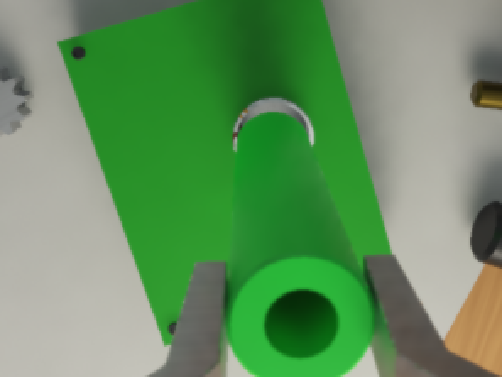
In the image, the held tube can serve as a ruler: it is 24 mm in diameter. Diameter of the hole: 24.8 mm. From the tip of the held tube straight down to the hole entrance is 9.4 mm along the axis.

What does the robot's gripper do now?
Shift the held tube 0.1 cm toward the top of the picture. Then guide it straight in.
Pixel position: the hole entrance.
(273, 138)
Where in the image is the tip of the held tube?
(272, 147)
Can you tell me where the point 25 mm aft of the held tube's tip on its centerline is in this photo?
(276, 169)
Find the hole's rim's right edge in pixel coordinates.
(310, 138)
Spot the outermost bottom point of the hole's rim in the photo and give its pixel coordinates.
(273, 174)
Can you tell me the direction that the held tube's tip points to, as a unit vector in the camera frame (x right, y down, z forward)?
[-0.06, -0.19, 0.98]
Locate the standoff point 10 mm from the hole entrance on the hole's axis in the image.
(274, 145)
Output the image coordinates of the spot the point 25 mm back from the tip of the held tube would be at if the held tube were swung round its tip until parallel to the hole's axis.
(275, 167)
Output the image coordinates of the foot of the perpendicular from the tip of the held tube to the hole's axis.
(274, 144)
